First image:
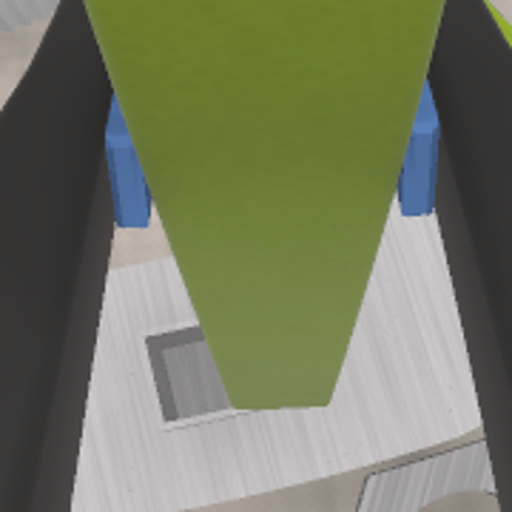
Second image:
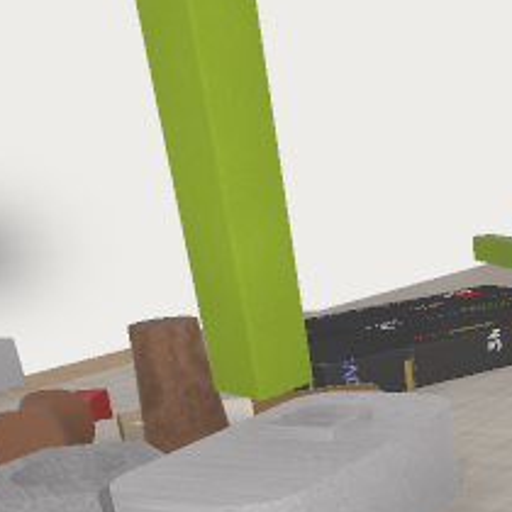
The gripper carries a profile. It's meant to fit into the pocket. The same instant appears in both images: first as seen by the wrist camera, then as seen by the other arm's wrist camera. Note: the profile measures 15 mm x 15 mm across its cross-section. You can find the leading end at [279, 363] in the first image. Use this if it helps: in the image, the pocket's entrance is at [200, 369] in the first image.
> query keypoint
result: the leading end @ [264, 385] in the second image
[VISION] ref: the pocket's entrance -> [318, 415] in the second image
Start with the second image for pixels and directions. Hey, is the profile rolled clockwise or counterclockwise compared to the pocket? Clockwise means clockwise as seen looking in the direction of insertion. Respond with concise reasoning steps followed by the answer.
Across its leading end, its midline runs from [236, 395] to [290, 375]
Matched to the pocket, that would run from [242, 396] to [284, 374]
So it's rolled about 13° clockwise
So: Clockwise

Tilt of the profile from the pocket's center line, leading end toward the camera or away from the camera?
Away

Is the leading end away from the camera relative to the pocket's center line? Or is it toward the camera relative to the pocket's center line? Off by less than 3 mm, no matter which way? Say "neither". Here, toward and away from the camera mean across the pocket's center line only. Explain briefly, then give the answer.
Leading end at [264, 385], pocket at [318, 415]
Gap along the axis ≈ 9.8 mm
Pushed straight in, it lands at [272, 431]
Its miss has a component of 9.6 px toward the camera
Scale that way ≈ 1.15 px/mm
Offset = 9.6 / 1.15 = 8.3 mm
So: Toward
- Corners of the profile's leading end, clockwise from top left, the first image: [230, 320], [326, 316], [331, 406], [231, 410]
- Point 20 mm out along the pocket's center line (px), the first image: [184, 358]
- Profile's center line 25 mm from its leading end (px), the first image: [279, 334]
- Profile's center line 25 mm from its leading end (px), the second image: [241, 259]
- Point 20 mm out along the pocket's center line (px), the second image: [304, 322]
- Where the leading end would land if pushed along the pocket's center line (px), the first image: [282, 368]

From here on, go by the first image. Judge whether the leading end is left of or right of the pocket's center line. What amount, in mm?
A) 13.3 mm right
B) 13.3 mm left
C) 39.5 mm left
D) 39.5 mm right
A

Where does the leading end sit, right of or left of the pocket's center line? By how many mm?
13.3 mm right

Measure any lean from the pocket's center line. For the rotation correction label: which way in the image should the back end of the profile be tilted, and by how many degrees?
Left, 3°

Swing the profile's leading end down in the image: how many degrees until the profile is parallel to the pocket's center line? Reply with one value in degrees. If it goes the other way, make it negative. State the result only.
-4

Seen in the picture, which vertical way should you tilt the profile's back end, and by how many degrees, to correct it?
Down, 4°
